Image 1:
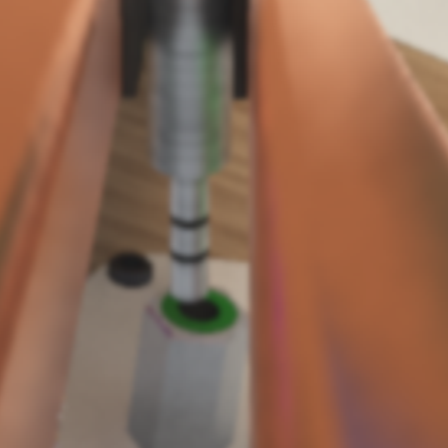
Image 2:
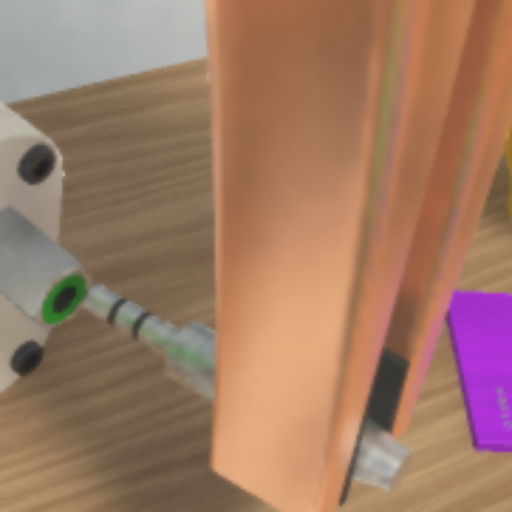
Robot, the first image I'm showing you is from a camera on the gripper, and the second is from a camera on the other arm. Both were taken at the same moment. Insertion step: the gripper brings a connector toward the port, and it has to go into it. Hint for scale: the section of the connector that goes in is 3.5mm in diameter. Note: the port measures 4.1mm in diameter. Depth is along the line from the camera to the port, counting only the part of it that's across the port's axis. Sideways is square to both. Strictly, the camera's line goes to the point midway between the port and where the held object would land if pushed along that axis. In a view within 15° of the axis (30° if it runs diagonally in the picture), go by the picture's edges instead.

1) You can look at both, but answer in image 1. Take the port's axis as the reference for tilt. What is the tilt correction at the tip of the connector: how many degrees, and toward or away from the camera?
5° toward the camera

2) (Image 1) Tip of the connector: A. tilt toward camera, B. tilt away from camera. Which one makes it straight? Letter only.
A

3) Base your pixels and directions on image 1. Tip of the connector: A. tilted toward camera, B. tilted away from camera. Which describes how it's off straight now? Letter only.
B

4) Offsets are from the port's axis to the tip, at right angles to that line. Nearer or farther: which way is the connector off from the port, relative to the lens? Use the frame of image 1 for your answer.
Nearer

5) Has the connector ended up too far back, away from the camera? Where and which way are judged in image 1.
No

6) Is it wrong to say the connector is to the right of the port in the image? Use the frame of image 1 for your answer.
Yes

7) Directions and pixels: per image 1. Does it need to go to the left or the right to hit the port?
right

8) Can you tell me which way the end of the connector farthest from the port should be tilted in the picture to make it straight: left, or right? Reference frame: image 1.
Right

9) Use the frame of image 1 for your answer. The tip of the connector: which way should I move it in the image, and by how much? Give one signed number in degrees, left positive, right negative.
7°

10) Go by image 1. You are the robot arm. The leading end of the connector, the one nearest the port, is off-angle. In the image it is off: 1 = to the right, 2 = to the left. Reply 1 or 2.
1
